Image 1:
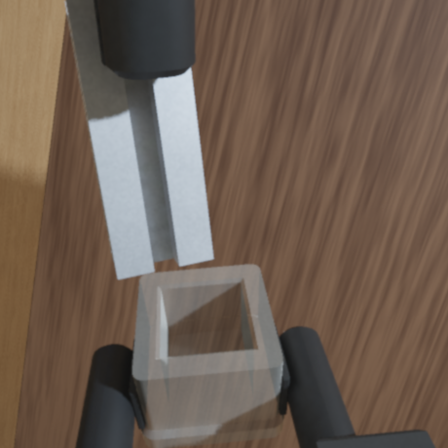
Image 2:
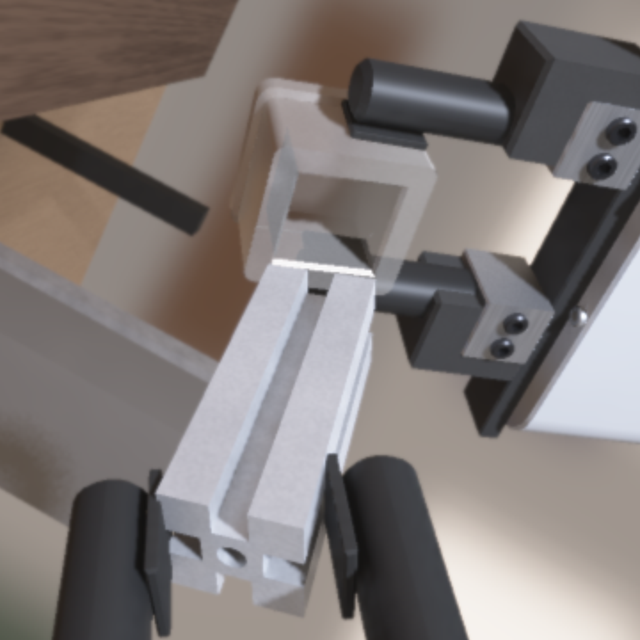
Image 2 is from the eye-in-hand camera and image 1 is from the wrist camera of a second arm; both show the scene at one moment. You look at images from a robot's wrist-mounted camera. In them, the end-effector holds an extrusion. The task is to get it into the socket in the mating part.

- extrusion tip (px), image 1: (158, 254)
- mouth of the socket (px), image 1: (203, 314)
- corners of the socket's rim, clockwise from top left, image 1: (160, 287), (240, 279), (254, 346), (159, 355)
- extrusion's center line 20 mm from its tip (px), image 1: (144, 166)
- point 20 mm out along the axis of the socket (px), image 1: (198, 252)
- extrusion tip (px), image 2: (320, 313)
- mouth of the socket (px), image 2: (337, 226)
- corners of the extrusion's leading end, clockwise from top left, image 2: (268, 263), (375, 279), (370, 362), (271, 344)
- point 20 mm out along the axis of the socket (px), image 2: (356, 290)
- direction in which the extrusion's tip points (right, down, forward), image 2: [0.29, -0.54, 0.79]
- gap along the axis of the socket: 17 mm
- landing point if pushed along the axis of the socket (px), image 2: (308, 259)
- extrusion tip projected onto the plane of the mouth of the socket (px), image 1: (166, 306)

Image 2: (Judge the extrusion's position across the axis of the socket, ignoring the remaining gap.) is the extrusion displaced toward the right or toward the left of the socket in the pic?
toward the left

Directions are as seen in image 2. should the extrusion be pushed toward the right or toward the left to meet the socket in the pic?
toward the right

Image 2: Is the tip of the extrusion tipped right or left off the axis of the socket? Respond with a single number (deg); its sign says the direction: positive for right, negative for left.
20

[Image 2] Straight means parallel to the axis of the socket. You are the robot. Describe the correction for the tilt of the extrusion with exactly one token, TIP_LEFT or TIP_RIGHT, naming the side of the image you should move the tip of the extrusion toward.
TIP_LEFT

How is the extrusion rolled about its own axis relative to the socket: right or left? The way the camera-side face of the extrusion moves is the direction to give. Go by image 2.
left

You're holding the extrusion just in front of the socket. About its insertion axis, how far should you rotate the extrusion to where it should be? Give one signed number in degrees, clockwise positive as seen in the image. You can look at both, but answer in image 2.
+14°

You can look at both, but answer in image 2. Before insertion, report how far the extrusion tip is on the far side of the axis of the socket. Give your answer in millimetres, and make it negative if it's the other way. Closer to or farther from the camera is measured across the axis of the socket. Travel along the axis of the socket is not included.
6

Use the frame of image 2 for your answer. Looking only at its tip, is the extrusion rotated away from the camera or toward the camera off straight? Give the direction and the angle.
Away from the camera, 8°

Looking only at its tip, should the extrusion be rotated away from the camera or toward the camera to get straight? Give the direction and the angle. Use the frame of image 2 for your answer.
Toward the camera, 8°

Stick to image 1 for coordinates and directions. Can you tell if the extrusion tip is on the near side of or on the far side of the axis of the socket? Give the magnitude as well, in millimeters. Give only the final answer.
4 mm to the far side
